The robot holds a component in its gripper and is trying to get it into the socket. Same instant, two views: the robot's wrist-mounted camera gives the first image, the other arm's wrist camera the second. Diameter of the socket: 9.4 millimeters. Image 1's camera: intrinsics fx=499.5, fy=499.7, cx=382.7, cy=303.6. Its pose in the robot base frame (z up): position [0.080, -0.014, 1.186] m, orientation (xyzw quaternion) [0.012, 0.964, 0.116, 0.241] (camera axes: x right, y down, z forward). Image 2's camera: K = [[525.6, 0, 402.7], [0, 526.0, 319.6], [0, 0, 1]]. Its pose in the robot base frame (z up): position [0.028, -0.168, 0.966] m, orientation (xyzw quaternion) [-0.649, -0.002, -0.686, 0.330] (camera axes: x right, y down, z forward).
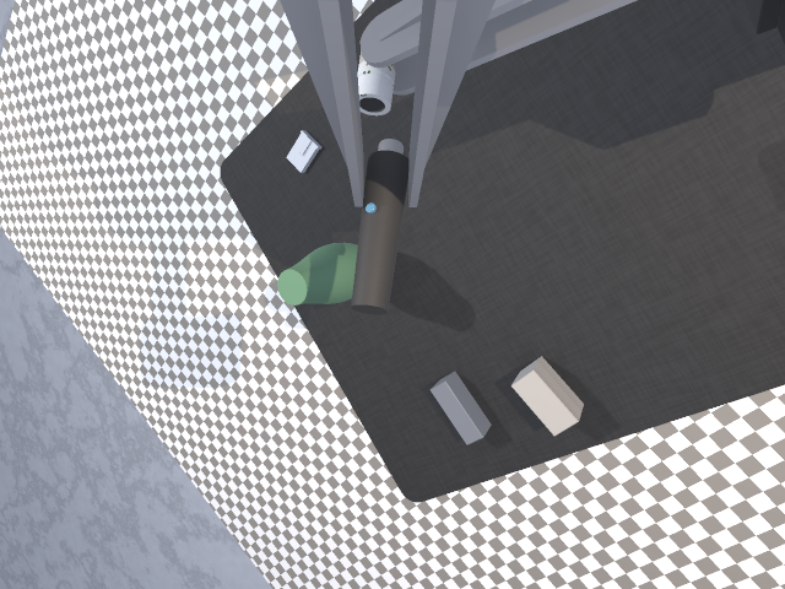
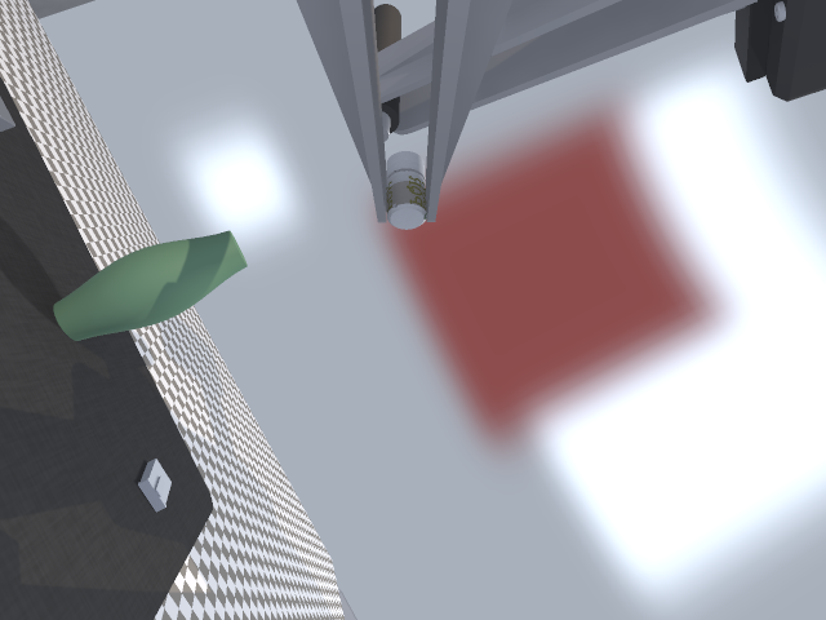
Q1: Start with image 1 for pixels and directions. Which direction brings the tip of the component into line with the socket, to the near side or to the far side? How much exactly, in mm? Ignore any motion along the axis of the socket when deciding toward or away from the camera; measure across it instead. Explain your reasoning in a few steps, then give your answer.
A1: Image 1: leading end at [391, 145], socket at [372, 105]
Image 2: leading end at [376, 134], socket at [405, 165]
Let g be the gap along the axis, d the offset away from image 1's camera, and s the offset to the right in image 1
s ≈ 8.8 mm
In image 1 it looks 12.4 mm out along the axis: 0.86 g + 0.52 d - 0.01 s = 12.4
In image 2 it looks -9.8 mm across the axis (right is positive): -0.84 d - 0.55 s = -9.8
Solving: g = 11.0 mm, d = 5.9 mm
So: Near side, 5.9 mm
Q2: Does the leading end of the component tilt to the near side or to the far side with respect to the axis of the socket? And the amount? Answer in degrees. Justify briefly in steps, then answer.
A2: If it were straight, the component would be seen about 63° from end-on
It's seen about 58° from end-on
Its rear end leans 63 - 58 = 5° to the near side, so its leading end points to the far side
So: Far side, 5 degrees
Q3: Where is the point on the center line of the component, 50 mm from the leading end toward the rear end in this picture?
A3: [374, 275]
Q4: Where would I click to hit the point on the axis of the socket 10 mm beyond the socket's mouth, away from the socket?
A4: [368, 130]
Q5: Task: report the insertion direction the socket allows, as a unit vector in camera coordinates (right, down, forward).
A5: [0.13, -0.98, 0.17]
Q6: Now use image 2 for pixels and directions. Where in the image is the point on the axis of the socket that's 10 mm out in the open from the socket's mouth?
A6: [404, 144]
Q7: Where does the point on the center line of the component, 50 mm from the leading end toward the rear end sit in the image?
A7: [384, 38]
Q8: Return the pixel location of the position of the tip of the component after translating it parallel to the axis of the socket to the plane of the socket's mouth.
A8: [376, 157]
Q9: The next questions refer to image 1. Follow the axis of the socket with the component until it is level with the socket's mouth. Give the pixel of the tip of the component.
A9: [395, 117]
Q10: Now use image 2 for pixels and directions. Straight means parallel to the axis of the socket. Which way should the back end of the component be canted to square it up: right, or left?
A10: It should be canted left.
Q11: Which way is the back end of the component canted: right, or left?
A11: It's canted right.
